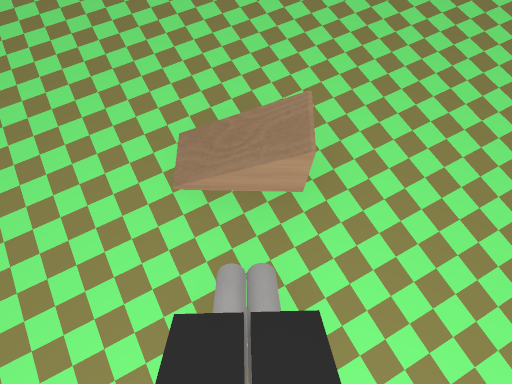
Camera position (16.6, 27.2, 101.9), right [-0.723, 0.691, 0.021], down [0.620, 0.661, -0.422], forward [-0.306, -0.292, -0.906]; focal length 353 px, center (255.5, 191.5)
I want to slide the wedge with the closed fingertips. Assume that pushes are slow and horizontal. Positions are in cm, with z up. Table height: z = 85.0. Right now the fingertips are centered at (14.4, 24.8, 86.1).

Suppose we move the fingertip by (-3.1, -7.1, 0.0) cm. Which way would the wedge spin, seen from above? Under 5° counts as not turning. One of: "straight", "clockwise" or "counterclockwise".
clockwise

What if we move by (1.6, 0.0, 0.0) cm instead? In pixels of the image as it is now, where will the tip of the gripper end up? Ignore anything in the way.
(219, 300)

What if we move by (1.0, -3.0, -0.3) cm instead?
(186, 245)
